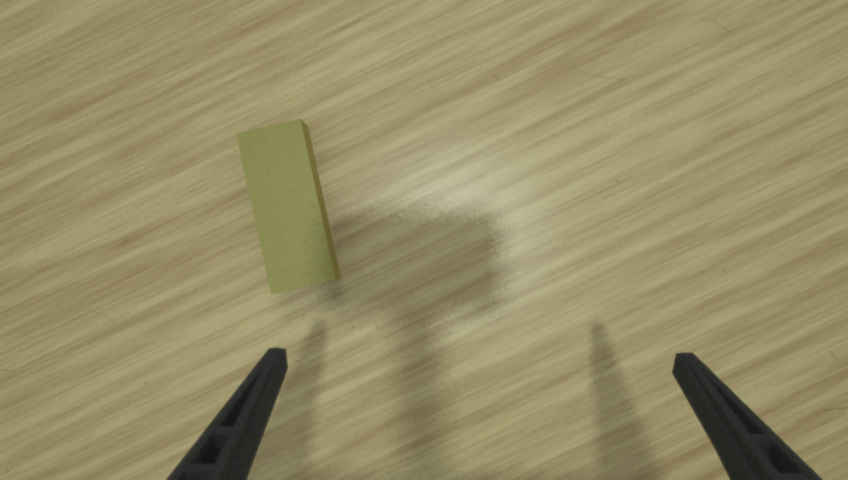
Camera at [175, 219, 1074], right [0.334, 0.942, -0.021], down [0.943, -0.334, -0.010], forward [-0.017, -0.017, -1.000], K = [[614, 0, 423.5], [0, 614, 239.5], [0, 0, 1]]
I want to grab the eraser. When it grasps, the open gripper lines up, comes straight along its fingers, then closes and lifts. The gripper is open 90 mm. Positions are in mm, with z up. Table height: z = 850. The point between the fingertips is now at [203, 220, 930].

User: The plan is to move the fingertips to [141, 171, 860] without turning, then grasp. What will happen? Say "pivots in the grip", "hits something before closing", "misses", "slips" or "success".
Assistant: success
